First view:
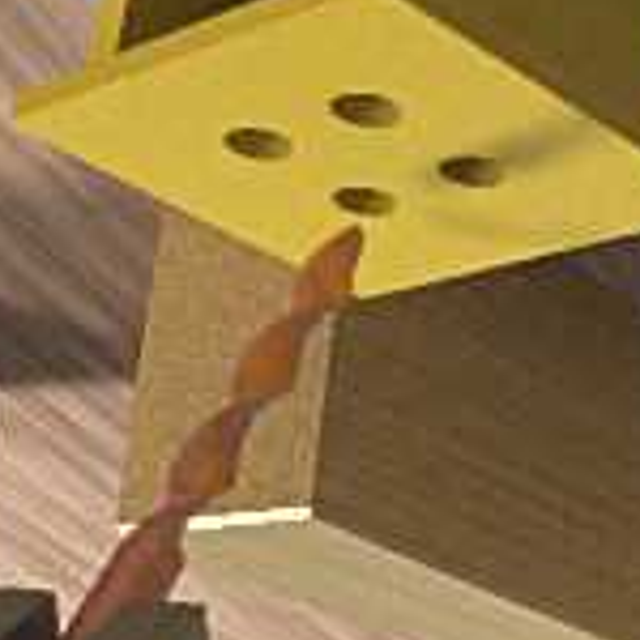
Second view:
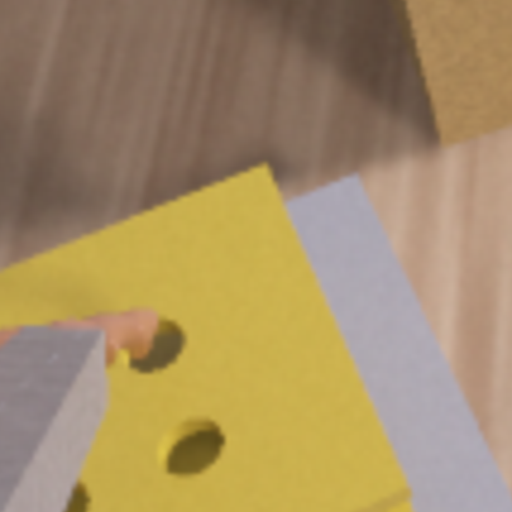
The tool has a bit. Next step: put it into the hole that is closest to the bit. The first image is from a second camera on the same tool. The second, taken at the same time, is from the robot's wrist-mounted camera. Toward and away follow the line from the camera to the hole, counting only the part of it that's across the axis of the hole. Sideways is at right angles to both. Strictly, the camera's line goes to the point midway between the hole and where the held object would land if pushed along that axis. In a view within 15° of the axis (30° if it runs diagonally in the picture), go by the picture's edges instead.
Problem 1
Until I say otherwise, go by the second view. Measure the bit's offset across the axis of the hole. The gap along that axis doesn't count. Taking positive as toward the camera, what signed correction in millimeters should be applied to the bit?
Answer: -1 mm

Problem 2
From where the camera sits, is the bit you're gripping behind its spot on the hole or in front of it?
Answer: In front

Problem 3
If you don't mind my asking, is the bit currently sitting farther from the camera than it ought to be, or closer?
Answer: closer

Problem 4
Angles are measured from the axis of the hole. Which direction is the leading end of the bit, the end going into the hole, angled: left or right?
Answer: right

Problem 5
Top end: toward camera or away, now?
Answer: toward

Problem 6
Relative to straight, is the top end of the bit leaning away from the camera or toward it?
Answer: It leans 32 degrees toward the camera.

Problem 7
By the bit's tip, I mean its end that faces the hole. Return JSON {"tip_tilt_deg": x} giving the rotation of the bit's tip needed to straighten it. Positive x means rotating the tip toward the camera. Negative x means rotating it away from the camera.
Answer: {"tip_tilt_deg": 32}
